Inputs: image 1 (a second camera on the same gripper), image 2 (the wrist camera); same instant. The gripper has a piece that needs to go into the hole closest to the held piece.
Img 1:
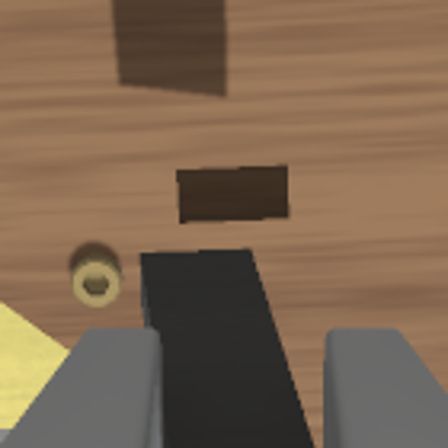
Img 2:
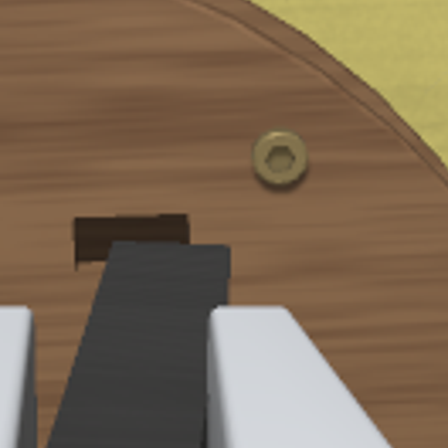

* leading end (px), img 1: [195, 275]
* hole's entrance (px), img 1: [233, 194]
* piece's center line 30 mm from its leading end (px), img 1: [231, 432]
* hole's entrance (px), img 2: [131, 243]
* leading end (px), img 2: [171, 269]
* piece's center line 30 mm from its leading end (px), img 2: [133, 434]
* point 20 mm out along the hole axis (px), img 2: [133, 335]
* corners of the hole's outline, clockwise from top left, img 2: [72, 218], [188, 213], [190, 268], [75, 273]
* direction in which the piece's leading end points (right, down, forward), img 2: [0.11, -0.32, 0.94]
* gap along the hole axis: 13.3 mm
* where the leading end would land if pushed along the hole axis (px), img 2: [167, 213]
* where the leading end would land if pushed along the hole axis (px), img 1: [199, 223]
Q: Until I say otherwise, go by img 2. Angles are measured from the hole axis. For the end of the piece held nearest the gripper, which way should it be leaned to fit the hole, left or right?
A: right
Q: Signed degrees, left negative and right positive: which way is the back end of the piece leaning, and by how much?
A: -6°
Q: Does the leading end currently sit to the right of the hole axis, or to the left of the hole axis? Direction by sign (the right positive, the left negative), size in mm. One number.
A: 3.2
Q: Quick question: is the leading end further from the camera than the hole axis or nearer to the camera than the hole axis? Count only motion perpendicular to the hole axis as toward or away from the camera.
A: nearer
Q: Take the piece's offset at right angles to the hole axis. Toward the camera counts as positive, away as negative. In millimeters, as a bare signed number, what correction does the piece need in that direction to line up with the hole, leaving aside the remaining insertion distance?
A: -2.7
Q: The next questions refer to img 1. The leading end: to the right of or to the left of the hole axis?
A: left
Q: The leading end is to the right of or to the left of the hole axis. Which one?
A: left
